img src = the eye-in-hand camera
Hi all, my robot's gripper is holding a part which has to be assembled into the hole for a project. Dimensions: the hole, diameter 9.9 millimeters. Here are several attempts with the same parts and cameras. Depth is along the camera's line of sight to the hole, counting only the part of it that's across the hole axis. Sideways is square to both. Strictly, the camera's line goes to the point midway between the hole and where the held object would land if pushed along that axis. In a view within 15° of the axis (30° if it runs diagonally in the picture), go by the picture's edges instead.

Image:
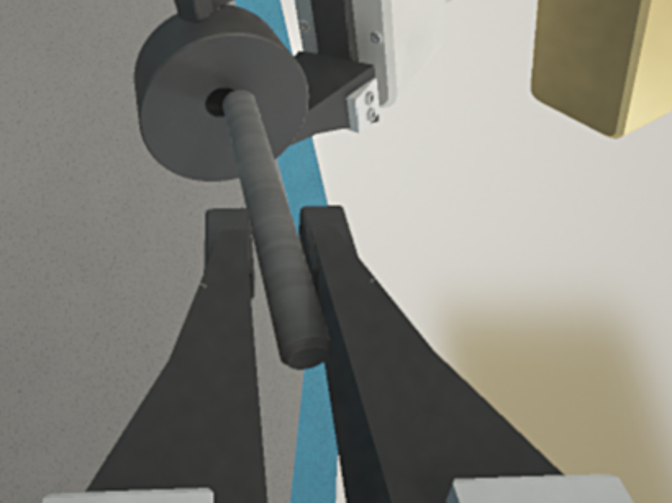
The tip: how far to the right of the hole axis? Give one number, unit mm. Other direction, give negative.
4.4

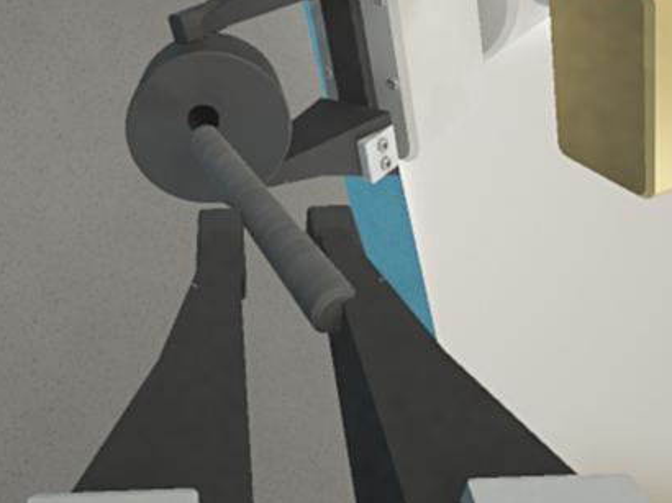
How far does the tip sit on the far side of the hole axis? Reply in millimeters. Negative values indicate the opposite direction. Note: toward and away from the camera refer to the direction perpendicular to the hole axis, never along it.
2.7
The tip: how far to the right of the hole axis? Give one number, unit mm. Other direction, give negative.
0.3

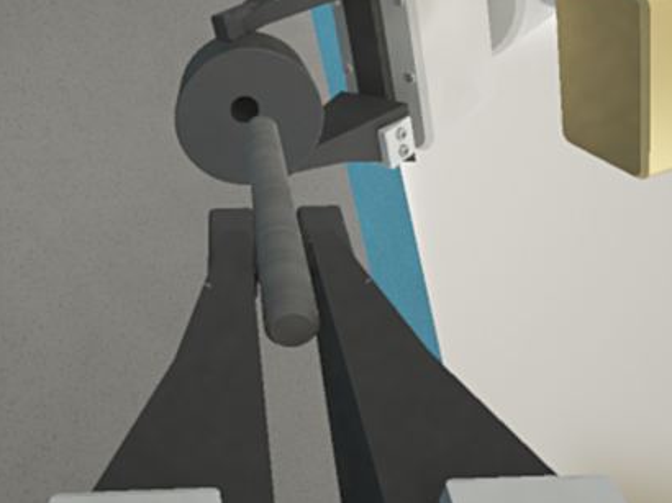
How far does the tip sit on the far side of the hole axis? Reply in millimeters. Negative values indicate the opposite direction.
-2.5
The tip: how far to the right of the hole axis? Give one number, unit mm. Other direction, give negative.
4.1

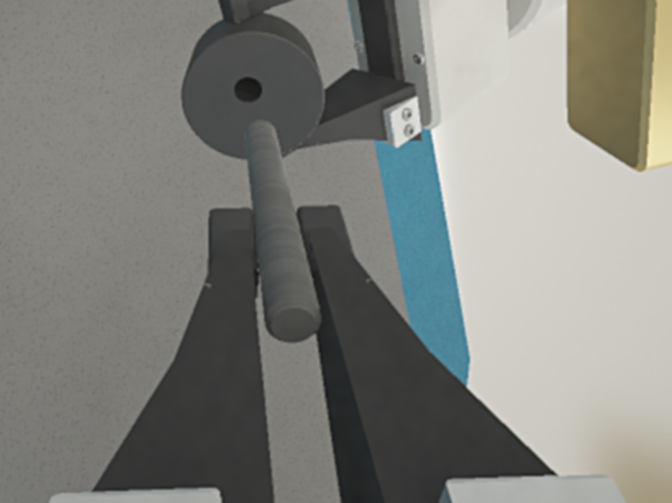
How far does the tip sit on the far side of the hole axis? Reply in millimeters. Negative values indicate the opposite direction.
-0.3
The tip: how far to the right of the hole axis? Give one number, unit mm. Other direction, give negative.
3.8

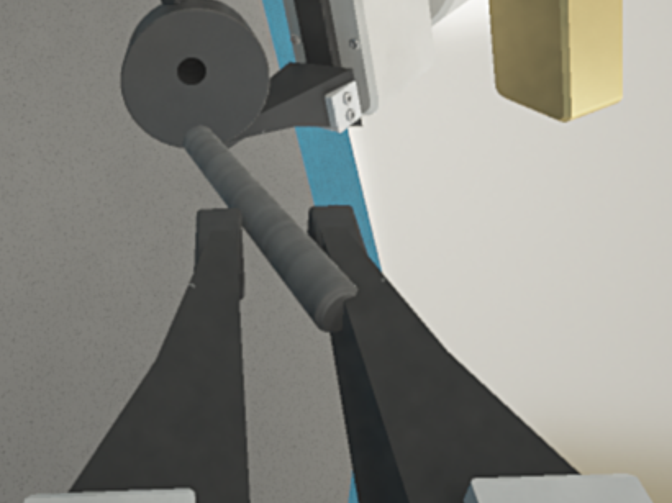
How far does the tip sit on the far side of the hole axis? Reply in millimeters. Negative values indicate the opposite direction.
11.0
